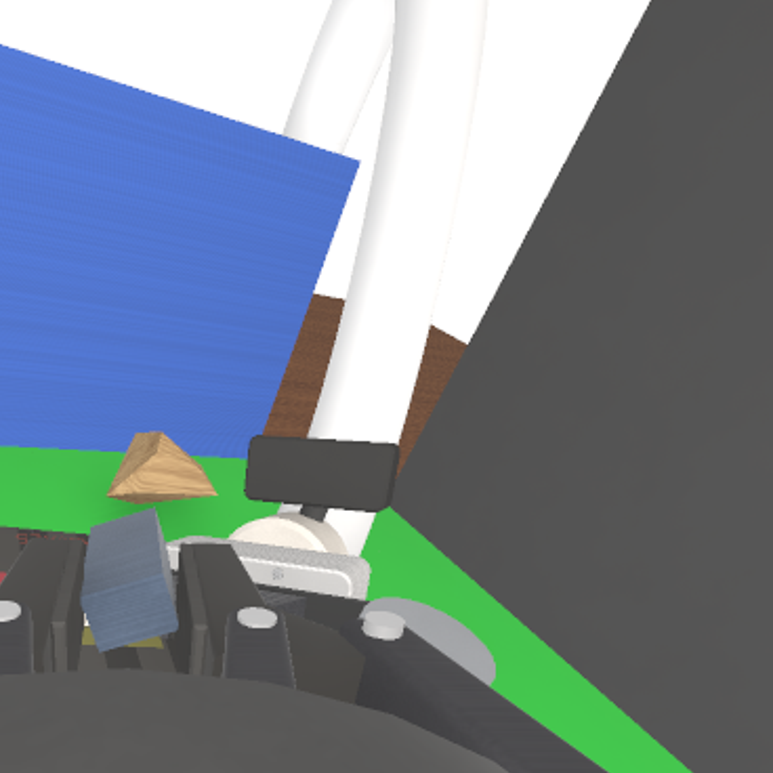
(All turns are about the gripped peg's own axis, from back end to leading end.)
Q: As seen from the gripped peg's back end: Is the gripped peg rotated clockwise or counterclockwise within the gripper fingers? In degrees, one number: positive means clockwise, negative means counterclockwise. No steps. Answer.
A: -19
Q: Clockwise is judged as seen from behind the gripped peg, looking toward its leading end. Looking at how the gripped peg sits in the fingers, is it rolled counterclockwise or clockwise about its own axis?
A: counterclockwise
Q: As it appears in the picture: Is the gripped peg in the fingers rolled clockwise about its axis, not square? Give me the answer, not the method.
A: no
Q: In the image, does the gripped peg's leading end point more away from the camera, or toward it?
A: away
